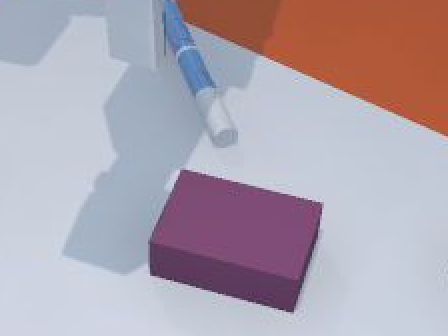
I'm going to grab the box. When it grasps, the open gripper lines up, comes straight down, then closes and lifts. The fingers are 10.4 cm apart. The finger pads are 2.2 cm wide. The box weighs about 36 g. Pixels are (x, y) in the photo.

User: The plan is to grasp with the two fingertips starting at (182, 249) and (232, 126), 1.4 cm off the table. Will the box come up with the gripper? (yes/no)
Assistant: no
